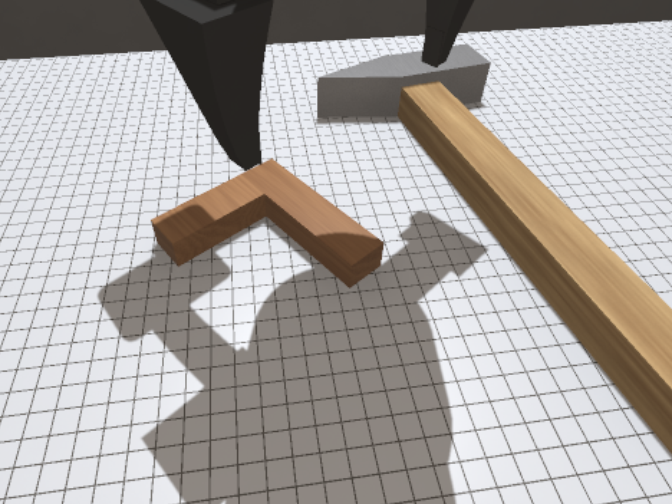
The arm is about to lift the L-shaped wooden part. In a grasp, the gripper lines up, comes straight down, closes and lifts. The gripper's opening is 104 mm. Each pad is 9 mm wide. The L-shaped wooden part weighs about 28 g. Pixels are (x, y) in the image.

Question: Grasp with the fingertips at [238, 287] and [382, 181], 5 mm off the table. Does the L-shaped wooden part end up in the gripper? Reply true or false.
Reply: true
